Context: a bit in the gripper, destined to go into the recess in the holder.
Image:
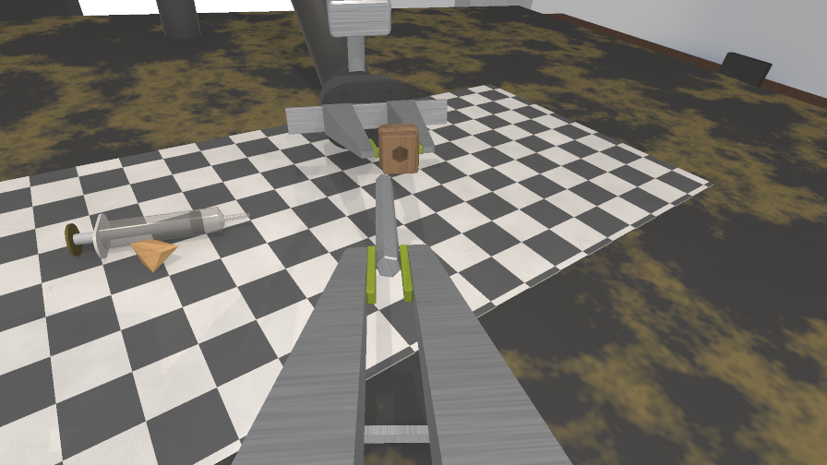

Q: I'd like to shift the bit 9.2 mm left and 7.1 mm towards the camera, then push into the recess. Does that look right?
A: No. That move goes the wrong way. Turn the bit 16° clockwise, as seen from its rear end. Move the bit 9.2 mm right and 7.1 mm towards the camera. Then slide it straight in.
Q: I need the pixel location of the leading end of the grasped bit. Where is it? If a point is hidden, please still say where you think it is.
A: (383, 181)
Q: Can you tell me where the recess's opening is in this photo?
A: (400, 155)
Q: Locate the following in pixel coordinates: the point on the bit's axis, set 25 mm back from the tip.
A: (384, 200)
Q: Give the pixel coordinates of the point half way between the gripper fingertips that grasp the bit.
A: (387, 250)
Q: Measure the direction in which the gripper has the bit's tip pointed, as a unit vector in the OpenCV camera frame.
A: [-0.07, -0.43, 0.90]
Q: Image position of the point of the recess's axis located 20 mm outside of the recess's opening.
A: (402, 166)
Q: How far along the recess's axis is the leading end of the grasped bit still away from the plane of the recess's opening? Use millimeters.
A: 16.3 mm
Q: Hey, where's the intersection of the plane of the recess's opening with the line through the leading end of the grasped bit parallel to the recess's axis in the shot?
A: (383, 171)
